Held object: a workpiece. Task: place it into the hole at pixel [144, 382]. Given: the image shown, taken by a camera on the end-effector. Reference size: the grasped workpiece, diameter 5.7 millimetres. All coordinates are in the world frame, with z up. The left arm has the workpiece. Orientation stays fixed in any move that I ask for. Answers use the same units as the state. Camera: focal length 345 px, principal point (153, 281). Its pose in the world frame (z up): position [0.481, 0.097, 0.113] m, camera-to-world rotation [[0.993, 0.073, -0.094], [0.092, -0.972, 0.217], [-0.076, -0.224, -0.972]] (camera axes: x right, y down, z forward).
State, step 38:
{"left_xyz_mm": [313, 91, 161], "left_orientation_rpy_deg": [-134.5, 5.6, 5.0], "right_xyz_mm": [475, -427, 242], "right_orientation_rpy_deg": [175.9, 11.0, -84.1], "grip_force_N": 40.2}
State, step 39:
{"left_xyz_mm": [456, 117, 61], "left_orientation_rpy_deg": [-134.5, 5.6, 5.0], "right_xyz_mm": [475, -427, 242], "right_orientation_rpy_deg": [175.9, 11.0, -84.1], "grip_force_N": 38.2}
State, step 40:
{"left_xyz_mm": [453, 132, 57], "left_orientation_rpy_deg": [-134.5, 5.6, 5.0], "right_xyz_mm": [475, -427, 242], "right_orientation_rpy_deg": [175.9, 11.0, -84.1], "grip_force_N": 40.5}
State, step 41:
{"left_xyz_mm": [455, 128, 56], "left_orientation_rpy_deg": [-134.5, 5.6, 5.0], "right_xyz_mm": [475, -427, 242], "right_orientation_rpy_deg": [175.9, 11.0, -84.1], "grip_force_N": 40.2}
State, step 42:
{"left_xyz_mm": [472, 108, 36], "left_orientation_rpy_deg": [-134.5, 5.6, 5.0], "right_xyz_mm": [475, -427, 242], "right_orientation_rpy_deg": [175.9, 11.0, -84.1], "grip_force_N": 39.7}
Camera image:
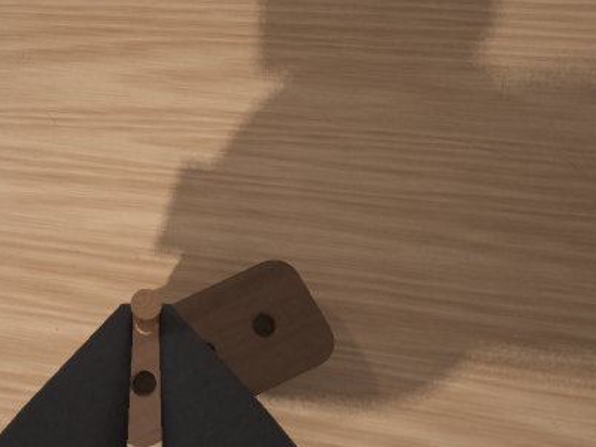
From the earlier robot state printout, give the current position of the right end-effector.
[475, -427, 242]
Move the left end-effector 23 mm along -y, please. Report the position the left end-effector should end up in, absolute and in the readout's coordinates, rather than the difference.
[472, 85, 36]
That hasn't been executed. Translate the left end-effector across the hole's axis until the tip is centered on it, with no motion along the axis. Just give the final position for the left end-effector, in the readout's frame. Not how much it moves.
[473, 92, 36]
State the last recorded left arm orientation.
[-134.5, 5.6, 5.0]
